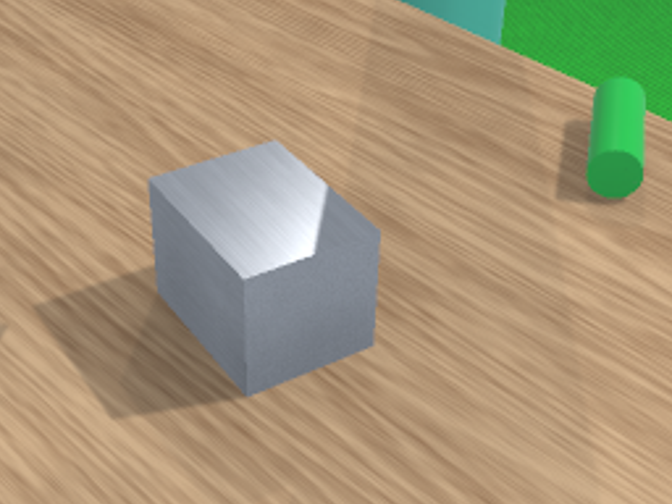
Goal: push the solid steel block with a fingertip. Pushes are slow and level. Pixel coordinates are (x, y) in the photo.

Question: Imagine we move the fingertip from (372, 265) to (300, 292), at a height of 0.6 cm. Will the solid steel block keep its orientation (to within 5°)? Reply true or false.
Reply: true
